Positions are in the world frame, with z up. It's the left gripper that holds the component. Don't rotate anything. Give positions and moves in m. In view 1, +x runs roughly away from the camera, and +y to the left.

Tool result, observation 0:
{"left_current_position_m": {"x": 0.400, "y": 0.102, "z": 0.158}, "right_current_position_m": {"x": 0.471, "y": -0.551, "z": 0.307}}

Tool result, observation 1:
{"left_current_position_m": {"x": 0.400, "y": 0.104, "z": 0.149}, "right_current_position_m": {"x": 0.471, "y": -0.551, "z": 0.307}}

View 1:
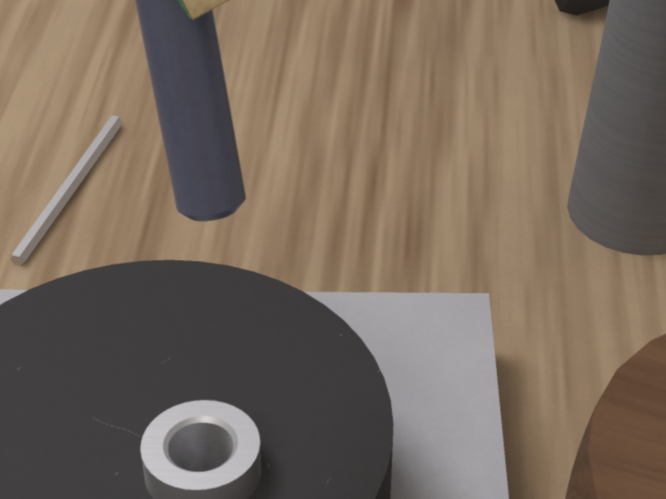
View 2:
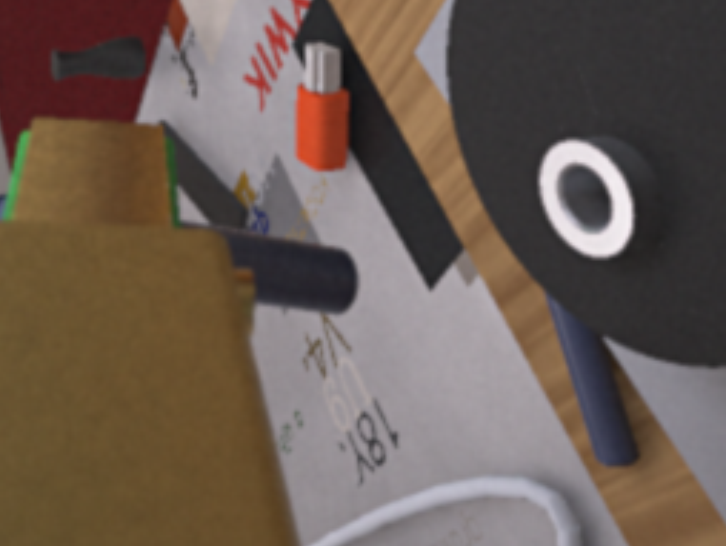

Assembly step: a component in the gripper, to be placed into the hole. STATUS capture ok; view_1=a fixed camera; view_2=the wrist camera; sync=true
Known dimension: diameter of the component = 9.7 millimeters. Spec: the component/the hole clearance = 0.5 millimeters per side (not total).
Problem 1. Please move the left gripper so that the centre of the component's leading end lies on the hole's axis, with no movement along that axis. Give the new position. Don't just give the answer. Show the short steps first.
Now at {"x": 0.400, "y": 0.104, "z": 0.149}
Move by {"x": 0.002, "y": 0.005, "z": 0.000}
x: 0.400 + 0.002 = 0.402
y: 0.104 + 0.005 = 0.109
z: 0.149 + 0.000 = 0.149
Answer: {"x": 0.402, "y": 0.109, "z": 0.149}
